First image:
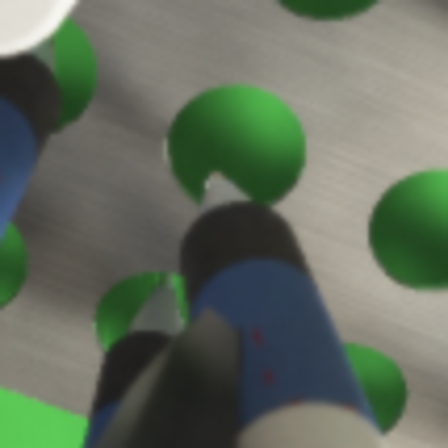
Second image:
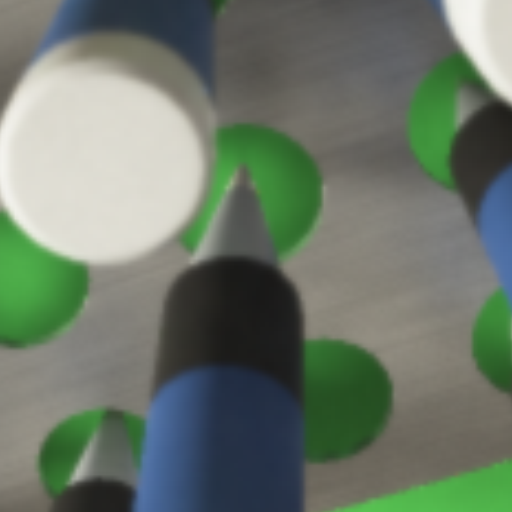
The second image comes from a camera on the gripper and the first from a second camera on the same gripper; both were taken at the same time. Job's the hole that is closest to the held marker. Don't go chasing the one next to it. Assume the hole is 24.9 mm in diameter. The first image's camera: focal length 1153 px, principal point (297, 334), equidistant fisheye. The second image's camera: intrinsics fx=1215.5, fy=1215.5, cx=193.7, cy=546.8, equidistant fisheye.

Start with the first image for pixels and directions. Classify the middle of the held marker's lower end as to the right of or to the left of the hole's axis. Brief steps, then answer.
Leading end at (215, 176), hole at (235, 151)
Gap along the axis ≈ 1.3 mm
Pushed straight in, it lands at (215, 173)
Its miss has a component of 17.8 px left
Scale that way ≈ 5.66 px/mm
Offset = 17.8 / 5.66 = 3.1 mm
So: left
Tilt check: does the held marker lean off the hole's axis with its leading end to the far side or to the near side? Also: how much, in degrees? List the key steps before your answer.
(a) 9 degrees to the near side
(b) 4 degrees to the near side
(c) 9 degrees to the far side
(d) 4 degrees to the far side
If it were straight, the held marker would be seen about 23° from end-on
It's seen about 19° from end-on
Its tail end leans 23 - 19 = 4° to the near side, so its leading end points to the far side
So: d
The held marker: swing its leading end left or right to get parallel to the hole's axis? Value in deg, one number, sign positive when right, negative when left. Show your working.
Leading end at (215, 176)
50 mm back along its center line: (249, 292)
If it were straight, that would be at (199, 316)
The difference has a component of 47.7 px right
At about 7.28 px/mm, that's 47.7 / 7.28 = 6.6 mm
Its tail end leans asin(6.6 / 50) = 8° that way, so its leading end points left
So: 8
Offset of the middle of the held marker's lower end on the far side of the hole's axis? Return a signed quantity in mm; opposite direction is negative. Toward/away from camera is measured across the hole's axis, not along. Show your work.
The first image: leading end at (215, 176), hole at (235, 151)
The second image: leading end at (242, 169), hole at (243, 199)
Let g be the gap along the axis, d the offset away from the first image's camera, and s the offset to the right in the first image
s ≈ -3.2 mm
In the first image it looks 4.7 mm out along the axis: 0.36 g + 0.93 d + 0.02 s = 4.7
In the second image it looks -4.7 mm out along the axis: 0.38 g - 0.78 d + 0.51 s = -4.7
Solving: g = 1.4 mm, d = 4.6 mm
So: 4.6
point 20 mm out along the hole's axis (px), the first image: (232, 197)
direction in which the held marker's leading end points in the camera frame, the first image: [-0.16, -0.44, 0.88]
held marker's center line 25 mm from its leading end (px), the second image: (236, 258)
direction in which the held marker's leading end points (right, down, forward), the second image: [0.06, -0.73, 0.68]
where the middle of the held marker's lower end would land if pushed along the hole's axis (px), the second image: (242, 166)
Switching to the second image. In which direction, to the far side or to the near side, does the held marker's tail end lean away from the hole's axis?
far side
